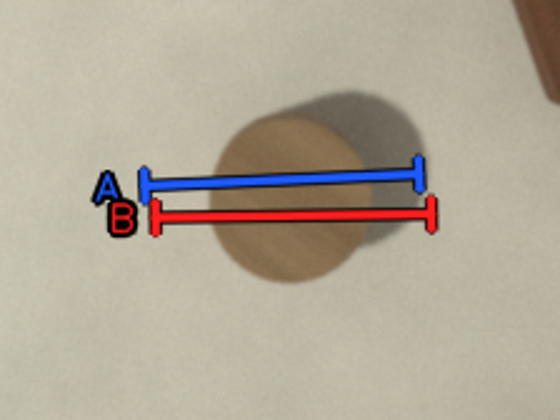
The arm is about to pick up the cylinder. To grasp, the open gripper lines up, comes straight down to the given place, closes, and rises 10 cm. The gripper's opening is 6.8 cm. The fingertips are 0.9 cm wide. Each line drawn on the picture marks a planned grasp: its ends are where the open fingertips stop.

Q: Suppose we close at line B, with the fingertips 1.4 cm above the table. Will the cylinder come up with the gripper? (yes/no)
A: yes
